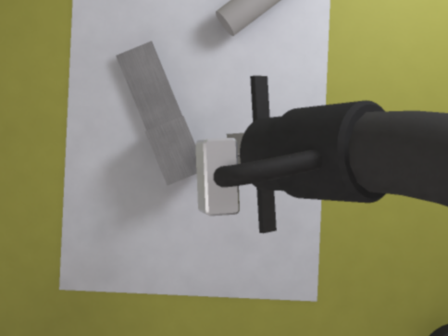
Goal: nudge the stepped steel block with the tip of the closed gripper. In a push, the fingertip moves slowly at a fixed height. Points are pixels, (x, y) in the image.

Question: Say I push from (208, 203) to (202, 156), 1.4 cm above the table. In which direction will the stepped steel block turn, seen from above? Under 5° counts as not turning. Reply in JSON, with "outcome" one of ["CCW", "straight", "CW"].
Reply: {"outcome": "CCW"}
